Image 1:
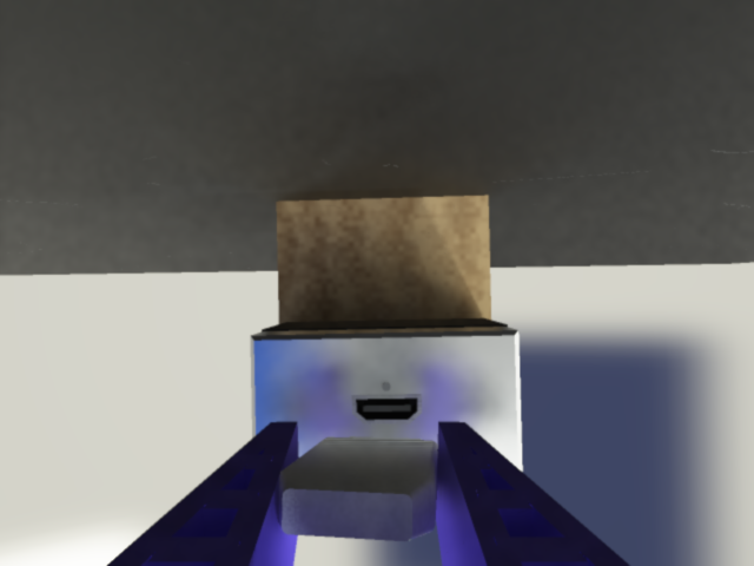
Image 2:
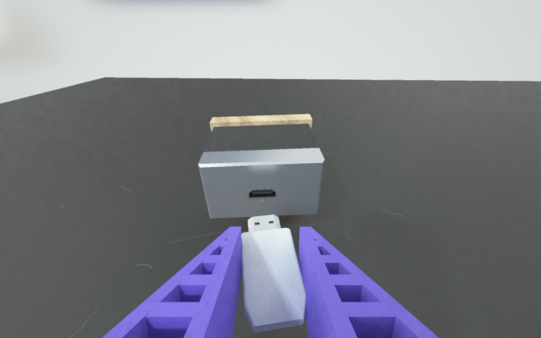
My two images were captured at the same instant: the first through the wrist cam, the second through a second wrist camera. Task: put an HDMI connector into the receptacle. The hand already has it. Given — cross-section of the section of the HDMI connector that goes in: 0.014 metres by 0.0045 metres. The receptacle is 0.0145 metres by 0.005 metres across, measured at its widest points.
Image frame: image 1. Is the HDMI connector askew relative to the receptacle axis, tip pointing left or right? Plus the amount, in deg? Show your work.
Tip at x=385, y=449
30 mm back along its center line: x=362, y=487
If it were straight, that would be at x=384, y=509
The difference has a component of 22.1 px left
At about 7.05 px/mm, that's 22.1 / 7.05 = 3.1 mm
Its back end leans asin(3.1 / 30) = 6° that way, so its tip points right
Answer: 6° right
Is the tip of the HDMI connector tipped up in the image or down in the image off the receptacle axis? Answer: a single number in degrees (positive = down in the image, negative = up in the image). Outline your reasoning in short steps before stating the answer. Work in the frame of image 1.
Tip at x=385, y=449
30 mm back along its center line: x=362, y=487
If it were straight, that would be at x=384, y=509
The difference has a component of 21.3 px up in the image
At about 7.1 px/mm, that's 21.3 / 7.1 = 3.0 mm
Its back end leans asin(3.0 / 30) = 6° that way, so its tip points down in the image
Answer: 6
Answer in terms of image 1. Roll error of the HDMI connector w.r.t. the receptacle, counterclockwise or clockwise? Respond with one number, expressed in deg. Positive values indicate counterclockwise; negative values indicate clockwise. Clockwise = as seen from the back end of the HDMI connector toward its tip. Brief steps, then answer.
Across its tip, its midline runs from x=350, y=447 to x=421, y=450
Matched to the receptacle, that would run from x=350, y=448 to x=421, y=449
So it's rolled about 1° clockwise
Answer: -1
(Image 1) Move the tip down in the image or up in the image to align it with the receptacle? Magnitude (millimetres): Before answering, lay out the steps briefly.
Tip at x=385, y=449, receptacle at x=386, y=409
Gap along the axis ≈ 22.4 mm
Pushed straight in, it lands at x=385, y=422
Its miss has a component of 12.9 px down in the image
Scale that way ≈ 4.25 px/mm
Offset = 12.9 / 4.25 = 3.0 mm
Answer: 3.0 mm up
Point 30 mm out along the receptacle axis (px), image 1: x=386, y=444
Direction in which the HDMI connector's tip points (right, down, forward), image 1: [0.14, 0.12, 0.98]
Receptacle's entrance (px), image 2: x=262, y=193
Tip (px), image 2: x=263, y=218
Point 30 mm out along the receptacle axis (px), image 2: x=262, y=236
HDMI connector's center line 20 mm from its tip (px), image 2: x=269, y=258
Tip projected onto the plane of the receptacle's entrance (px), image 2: x=262, y=189
